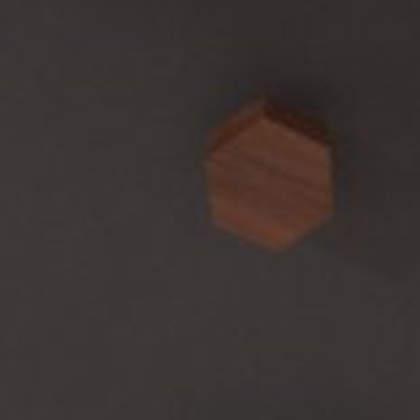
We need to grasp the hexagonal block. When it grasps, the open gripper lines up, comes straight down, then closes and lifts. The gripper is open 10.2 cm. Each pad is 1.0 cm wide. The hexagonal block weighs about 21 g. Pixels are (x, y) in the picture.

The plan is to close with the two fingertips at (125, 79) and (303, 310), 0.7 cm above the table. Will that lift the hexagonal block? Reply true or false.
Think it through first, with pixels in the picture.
Way in: clear.
The fingers overlap it by 1.9 cm from their tips.
They only catch its edge, so the first finger pushes it aside.
Answer: false
